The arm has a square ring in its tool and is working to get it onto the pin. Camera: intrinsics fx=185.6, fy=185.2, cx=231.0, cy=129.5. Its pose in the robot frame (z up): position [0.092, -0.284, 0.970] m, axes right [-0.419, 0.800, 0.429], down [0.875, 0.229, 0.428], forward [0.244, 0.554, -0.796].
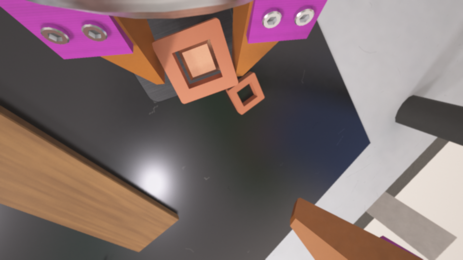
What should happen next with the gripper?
It's lined up and straight, so guide it straight on.
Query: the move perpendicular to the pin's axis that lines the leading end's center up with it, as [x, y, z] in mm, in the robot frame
[-0.3, 0.2, 0.1]
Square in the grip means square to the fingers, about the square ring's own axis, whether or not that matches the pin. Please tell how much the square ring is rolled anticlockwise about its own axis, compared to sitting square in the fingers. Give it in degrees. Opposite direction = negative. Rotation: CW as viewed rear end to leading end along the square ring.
14
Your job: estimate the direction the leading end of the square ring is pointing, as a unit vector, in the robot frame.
[-0.23, 0.21, -0.95]
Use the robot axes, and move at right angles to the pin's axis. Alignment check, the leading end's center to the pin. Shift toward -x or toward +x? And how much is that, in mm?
-x, 0.3 mm
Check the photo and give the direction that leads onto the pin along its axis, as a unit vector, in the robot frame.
[-0.23, 0.21, -0.95]
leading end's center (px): (198, 61)
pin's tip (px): (199, 61)
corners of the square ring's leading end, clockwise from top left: (153, 40), (217, 16), (236, 79), (183, 98)
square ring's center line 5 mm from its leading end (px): (198, 65)
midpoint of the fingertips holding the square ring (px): (199, 71)
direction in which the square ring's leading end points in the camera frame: [-0.14, -0.56, 0.82]
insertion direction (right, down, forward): [-0.14, -0.56, 0.82]
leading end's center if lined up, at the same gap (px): (199, 61)
